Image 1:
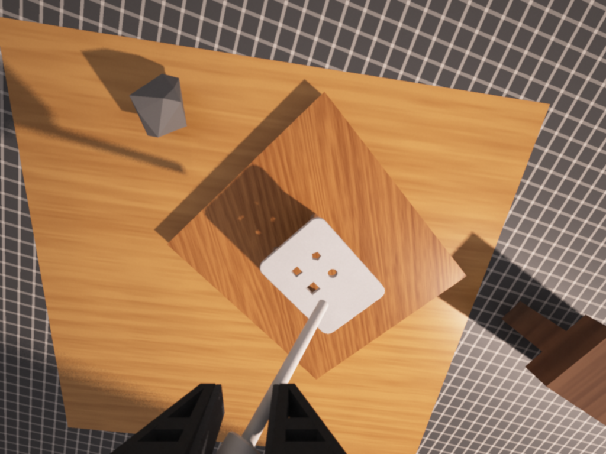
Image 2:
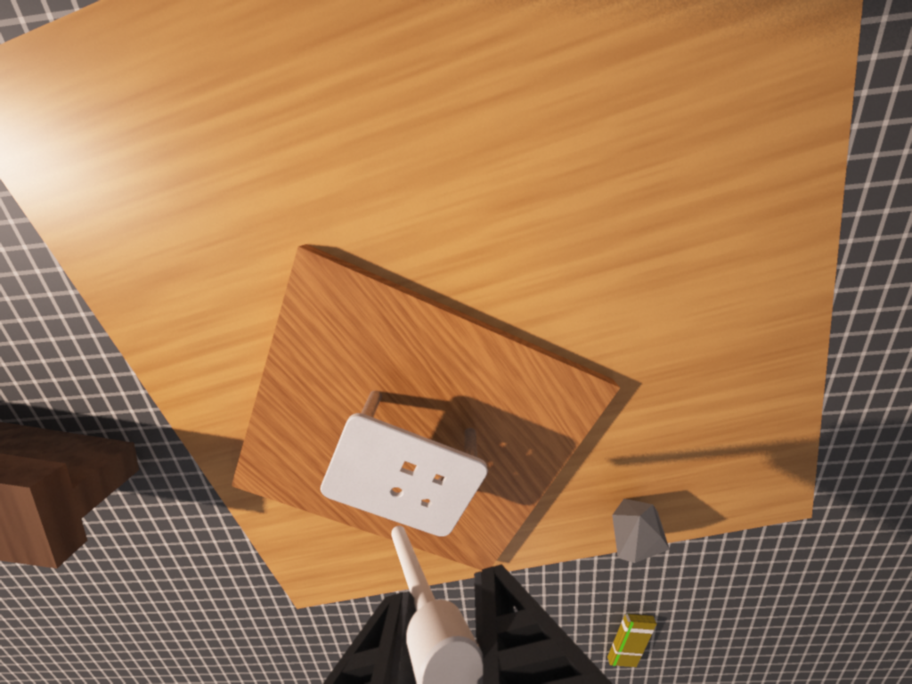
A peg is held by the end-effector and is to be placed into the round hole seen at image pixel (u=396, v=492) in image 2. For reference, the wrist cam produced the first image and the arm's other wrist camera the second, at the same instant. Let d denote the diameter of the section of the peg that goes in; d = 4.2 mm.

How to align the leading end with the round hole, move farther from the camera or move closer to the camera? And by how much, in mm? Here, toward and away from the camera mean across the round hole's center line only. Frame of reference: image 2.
5.6 mm farther

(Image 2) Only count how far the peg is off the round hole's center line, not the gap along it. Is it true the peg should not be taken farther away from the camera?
No

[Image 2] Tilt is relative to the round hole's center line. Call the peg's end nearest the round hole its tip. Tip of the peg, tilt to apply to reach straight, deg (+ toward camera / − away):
32°
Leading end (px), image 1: (323, 303)
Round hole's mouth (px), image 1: (332, 273)
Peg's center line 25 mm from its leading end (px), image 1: (292, 359)
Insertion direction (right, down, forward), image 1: [0.00, -0.28, 0.96]
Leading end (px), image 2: (398, 532)
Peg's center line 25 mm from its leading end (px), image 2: (412, 569)
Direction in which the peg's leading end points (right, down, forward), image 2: [-0.29, 0.12, 0.95]
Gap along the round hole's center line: 21.7 mm
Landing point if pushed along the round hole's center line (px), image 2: (408, 482)
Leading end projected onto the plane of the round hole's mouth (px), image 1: (319, 278)

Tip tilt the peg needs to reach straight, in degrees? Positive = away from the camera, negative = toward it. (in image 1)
+14°
